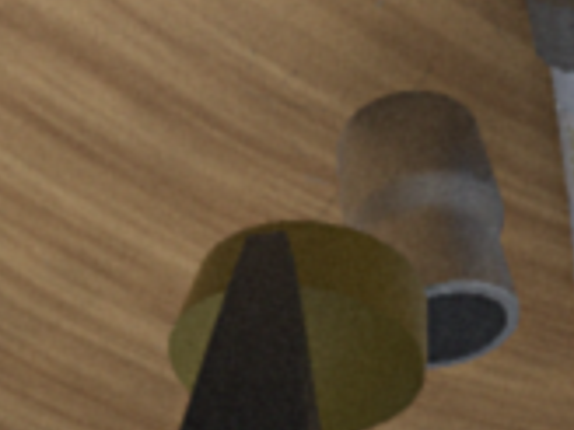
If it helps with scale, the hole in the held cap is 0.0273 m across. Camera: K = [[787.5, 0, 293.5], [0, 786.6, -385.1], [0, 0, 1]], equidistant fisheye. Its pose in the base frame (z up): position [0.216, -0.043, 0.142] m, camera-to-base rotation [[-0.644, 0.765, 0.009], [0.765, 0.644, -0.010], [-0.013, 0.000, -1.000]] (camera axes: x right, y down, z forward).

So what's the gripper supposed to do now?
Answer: Tilt the held cap's tail end 6° right and 8° away from the camera, pivoting on its leading end. Move the held cap 19.2 mm right and 23.1 mm away from the camera. Then guide it straight on.
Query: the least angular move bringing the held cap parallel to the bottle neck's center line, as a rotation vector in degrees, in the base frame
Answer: [-10, 1, 0]
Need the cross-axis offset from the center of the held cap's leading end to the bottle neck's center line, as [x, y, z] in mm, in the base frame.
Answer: [1.9, 30.0, 0.0]
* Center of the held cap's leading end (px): (309, 301)
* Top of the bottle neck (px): (444, 329)
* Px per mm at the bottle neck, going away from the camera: 3.3
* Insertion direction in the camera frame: [0.01, 0.00, 1.00]
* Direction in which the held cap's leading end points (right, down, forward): [0.14, 0.12, 0.98]
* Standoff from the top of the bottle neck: 9.2 mm
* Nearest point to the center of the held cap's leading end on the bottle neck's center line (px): (451, 370)
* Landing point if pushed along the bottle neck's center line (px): (309, 257)
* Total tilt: 10°
